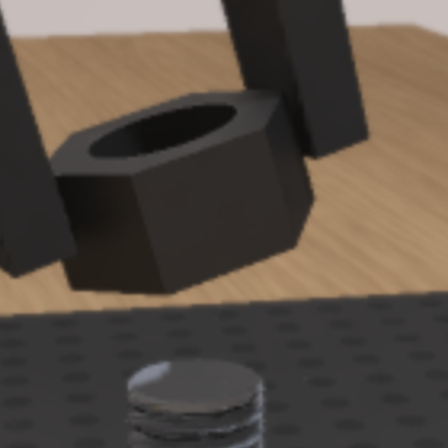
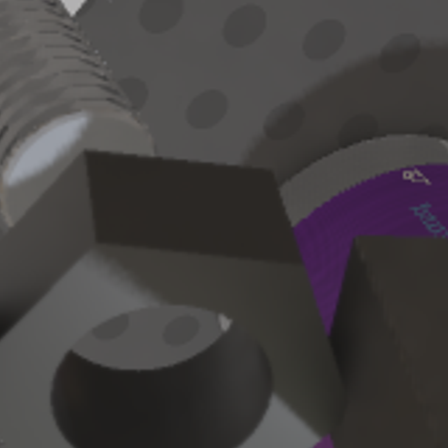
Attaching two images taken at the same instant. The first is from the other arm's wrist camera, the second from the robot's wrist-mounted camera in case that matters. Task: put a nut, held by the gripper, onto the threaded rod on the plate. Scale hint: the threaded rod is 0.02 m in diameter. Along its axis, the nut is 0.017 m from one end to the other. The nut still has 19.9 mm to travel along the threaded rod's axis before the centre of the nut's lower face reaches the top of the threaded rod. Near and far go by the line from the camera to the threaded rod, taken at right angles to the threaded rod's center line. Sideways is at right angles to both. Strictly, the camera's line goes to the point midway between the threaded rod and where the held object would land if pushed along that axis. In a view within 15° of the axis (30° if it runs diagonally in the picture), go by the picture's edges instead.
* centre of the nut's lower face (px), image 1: [196, 245]
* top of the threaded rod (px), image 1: [195, 380]
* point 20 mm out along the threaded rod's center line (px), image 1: [194, 244]
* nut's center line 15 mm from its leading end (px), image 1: [166, 144]
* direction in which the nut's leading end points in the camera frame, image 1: [0.24, 0.92, 0.32]
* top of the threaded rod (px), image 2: [81, 186]
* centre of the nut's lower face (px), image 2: [143, 292]
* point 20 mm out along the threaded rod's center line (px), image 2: [142, 290]
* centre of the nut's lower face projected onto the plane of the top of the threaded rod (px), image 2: [83, 188]
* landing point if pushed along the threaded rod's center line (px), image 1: [197, 380]

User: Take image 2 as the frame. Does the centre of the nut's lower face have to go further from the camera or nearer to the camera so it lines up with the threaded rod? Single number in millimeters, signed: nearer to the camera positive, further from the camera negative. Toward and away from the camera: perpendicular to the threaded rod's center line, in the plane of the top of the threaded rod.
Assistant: 0

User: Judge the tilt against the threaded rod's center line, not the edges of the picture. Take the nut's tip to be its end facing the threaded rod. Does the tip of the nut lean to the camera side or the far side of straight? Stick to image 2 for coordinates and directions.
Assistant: It leans to the far side, by 10°.

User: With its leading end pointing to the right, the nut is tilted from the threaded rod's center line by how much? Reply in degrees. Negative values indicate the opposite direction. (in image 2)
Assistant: 12
